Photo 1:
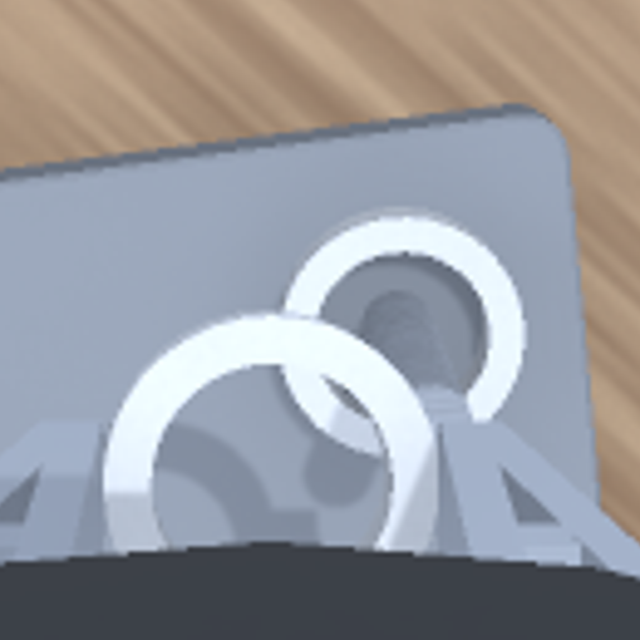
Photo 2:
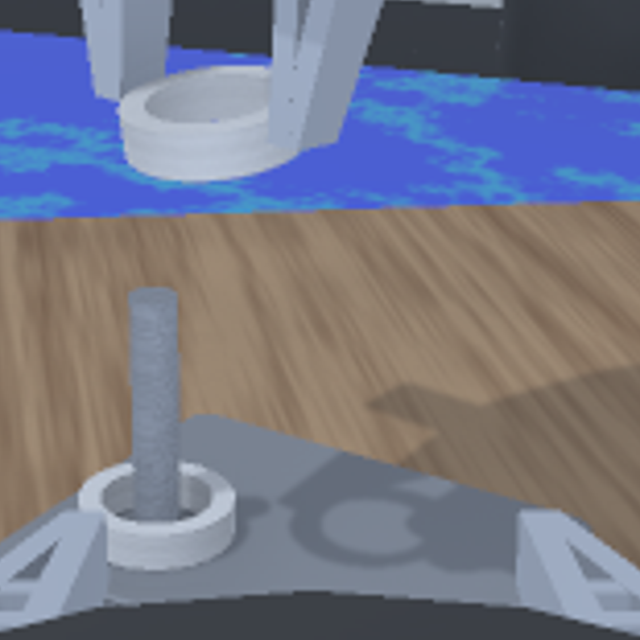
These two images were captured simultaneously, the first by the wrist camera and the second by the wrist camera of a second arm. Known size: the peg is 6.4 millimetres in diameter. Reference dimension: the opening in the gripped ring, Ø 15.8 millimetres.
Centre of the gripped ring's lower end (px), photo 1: [266, 473]
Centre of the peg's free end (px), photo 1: [431, 425]
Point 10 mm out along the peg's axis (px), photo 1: [443, 460]
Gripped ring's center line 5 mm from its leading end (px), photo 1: [271, 483]
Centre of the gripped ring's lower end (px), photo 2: [218, 145]
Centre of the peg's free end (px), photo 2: [153, 295]
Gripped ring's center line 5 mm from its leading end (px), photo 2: [213, 104]
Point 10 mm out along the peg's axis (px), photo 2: [152, 221]
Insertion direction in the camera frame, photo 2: [-0.04, 0.86, 0.51]
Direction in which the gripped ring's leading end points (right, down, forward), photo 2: [0.09, 0.81, 0.58]
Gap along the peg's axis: 23 mm
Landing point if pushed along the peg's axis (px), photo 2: [217, 327]
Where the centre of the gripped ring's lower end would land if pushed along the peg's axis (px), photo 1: [260, 389]
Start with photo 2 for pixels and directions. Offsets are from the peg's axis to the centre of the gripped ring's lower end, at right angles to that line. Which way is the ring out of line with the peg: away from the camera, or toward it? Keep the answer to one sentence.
It is out of line toward the camera.
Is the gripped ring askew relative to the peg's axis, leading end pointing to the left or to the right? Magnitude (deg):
8° right
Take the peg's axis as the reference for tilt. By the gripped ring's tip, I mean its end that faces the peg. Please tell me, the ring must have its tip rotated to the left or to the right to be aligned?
To the left.
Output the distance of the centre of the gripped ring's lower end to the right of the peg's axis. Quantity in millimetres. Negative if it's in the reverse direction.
8
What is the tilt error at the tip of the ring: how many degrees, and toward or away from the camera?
5° away from the camera
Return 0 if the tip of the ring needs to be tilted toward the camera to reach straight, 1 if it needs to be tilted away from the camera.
0
